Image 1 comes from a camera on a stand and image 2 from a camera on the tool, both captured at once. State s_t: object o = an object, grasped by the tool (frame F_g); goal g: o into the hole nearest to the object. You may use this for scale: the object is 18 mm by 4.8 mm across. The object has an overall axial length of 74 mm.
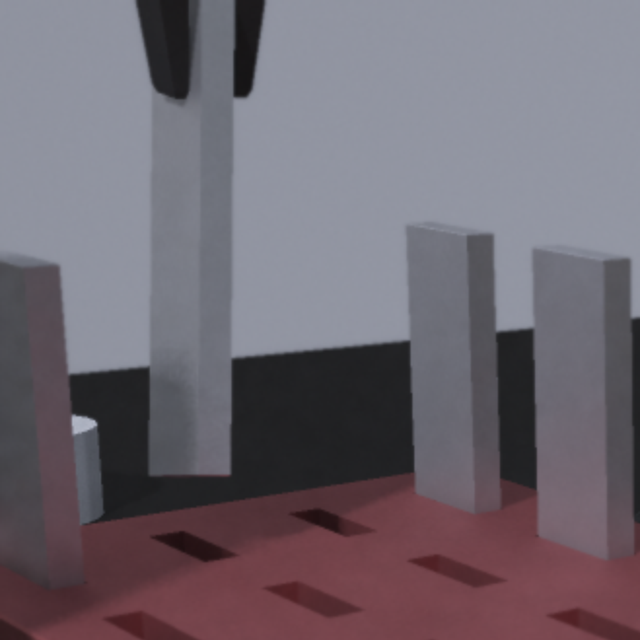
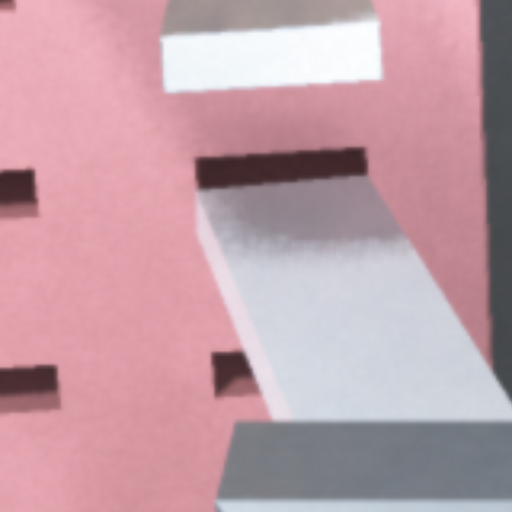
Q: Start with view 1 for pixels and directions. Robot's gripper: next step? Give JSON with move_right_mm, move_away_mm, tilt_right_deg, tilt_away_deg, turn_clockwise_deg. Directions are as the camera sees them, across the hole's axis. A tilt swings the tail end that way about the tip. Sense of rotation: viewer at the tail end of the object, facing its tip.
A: {"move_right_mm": 0.0, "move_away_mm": 0.2, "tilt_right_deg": -4, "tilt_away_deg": -14, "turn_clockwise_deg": -2}
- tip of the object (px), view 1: (189, 476)
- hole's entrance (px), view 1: (193, 546)
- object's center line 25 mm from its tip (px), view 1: (190, 307)
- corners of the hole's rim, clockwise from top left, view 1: (148, 536), (183, 530), (240, 555), (205, 562)
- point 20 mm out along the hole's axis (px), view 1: (185, 414)
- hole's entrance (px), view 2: (282, 176)
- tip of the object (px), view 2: (282, 203)
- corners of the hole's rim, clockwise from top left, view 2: (194, 157), (366, 146), (369, 195), (198, 206)
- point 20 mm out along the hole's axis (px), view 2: (285, 230)
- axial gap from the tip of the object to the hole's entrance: 0.0107 m
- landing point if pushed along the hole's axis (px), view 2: (281, 175)
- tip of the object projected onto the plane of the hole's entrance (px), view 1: (193, 546)
